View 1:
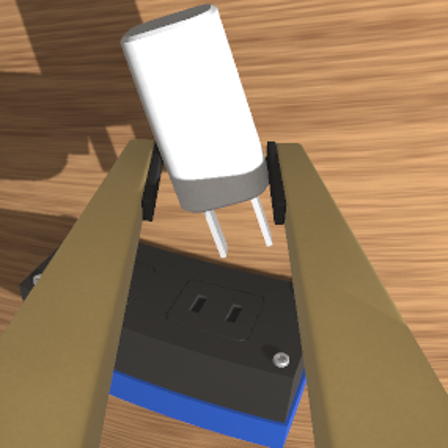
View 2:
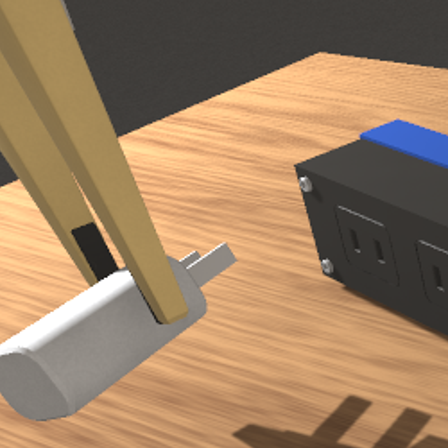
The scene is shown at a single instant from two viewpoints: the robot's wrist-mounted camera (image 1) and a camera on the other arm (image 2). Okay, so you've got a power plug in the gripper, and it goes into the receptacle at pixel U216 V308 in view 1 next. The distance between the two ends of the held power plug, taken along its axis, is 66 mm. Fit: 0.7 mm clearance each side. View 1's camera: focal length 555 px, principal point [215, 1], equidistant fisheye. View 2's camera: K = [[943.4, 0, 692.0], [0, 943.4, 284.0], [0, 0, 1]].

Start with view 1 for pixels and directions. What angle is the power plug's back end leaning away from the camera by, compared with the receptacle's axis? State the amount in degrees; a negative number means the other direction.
6

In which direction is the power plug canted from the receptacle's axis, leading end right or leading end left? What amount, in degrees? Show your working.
Leading end at [246, 246]
50 mm back along its center line: [188, 80]
If it were straight, that would be at [256, 79]
The difference has a component of 69.1 px left
At about 4.19 px/mm, that's 69.1 / 4.19 = 16.5 mm
Its back end leans asin(16.5 / 50) = 19° that way, so its leading end points right
Final answer: 19° right

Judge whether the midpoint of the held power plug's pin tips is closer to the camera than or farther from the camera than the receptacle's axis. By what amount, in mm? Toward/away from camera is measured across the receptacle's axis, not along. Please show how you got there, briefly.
View 1: leading end at [246, 246], receptacle at [216, 308]
View 2: leading end at [216, 255], receptacle at [366, 245]
Let g be the gap along the axis, d the offset away from view 1's camera, and s the offset to the right in view 1
s ≈ 8.3 mm
In view 1 it looks 17.6 mm out along the axis: 0.69 g + 0.72 d - 0.02 s = 17.6
In view 2 it looks -16.7 mm across the axis (down is positive): 0.97 d - 0.22 s = -16.7
Solving: g = 41.7 mm, d = -15.3 mm
Final answer: 15.3 mm closer

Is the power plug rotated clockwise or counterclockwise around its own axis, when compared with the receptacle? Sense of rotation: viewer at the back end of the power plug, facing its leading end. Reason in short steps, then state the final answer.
Across its leading end, its midline runs from [221, 252] to [272, 239]
Matched to the receptacle, that would run from [223, 247] to [271, 245]
So it's rolled about 20° counterclockwise
Final answer: counterclockwise

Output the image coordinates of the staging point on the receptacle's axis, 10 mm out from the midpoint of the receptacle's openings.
[216, 288]

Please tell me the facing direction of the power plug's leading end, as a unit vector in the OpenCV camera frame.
[0.30, 0.95, 0.12]

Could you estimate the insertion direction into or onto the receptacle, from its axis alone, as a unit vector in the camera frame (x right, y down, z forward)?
[-0.02, 0.97, 0.25]

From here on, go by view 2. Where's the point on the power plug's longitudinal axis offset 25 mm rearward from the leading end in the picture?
[152, 299]

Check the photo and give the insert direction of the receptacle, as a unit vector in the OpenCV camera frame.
[0.60, -0.43, 0.67]

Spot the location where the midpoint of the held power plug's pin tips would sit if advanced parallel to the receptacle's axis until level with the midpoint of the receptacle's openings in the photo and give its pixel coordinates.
[335, 203]

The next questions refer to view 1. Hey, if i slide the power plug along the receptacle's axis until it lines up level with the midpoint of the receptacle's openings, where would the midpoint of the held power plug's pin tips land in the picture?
[239, 342]

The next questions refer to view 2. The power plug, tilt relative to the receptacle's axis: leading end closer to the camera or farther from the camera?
farther

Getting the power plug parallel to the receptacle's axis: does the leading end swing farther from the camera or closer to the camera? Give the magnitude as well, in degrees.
18° closer

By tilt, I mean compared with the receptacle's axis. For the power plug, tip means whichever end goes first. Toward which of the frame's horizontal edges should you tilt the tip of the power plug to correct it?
Toward the bottom edge

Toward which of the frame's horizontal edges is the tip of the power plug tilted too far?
Toward the top edge

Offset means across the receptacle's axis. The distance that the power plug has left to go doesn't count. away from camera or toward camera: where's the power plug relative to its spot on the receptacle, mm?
away from camera, 5.1 mm

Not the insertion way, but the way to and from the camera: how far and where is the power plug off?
5.1 mm too far from the camera
